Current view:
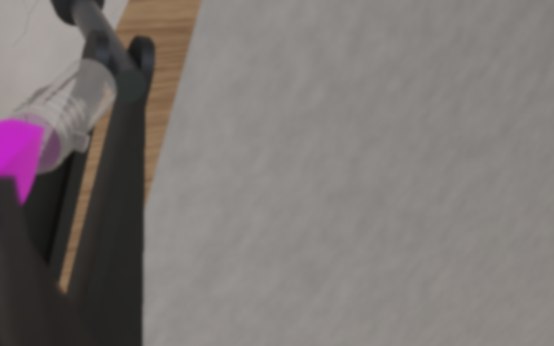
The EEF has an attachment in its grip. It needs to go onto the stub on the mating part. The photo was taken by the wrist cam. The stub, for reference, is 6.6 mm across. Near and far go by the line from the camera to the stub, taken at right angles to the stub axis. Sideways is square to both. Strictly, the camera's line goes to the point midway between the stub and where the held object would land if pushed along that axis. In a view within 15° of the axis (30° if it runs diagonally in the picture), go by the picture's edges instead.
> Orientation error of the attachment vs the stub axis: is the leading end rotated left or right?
right

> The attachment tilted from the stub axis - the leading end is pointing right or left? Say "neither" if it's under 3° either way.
right

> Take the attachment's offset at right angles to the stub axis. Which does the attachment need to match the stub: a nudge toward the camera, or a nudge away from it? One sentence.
It needs a nudge away from the camera.
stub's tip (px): (128, 86)
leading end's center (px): (86, 88)
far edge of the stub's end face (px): (135, 100)
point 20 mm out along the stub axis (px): (152, 127)
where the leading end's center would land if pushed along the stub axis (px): (84, 83)
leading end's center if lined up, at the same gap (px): (131, 90)
